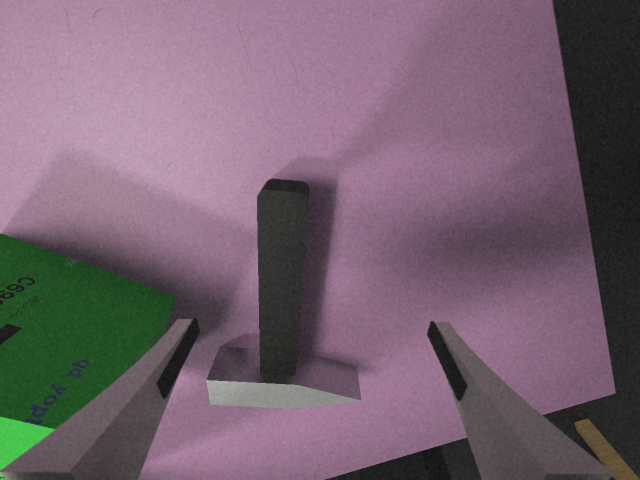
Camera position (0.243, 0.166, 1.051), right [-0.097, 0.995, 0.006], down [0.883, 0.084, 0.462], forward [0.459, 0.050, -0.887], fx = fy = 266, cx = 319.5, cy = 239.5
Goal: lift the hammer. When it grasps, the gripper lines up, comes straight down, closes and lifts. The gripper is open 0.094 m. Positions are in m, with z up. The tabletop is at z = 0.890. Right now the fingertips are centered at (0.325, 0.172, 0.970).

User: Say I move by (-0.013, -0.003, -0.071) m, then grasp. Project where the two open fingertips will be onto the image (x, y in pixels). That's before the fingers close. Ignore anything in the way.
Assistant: (237, 223) and (388, 225)

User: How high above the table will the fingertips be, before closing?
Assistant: 0.009 m

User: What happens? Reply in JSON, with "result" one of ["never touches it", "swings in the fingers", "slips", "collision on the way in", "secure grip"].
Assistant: {"result": "swings in the fingers"}

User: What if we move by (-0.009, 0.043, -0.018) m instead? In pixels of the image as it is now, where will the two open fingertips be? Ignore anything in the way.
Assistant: (307, 286) and (510, 289)

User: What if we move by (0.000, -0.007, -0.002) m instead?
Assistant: (182, 320) and (409, 322)
